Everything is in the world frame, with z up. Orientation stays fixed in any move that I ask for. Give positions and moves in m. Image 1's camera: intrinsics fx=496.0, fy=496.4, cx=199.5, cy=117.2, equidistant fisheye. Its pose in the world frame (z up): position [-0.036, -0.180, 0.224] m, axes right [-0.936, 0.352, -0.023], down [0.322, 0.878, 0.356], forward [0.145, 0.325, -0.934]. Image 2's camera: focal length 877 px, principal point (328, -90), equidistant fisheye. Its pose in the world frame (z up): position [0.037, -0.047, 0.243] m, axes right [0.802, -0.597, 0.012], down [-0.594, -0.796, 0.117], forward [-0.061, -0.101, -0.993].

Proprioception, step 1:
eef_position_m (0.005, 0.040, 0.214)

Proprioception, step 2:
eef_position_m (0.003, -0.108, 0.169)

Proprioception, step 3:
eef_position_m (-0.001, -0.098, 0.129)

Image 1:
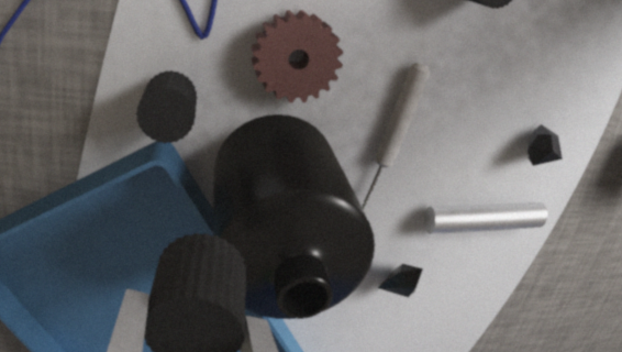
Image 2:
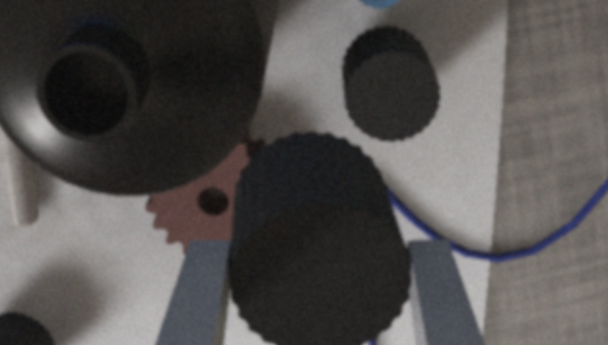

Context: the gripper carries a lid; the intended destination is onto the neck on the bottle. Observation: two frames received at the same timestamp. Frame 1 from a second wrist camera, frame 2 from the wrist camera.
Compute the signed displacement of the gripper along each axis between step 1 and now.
(-0.006, -0.138, -0.085)
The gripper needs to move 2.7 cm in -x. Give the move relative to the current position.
(-0.027, 0.000, 0.000)
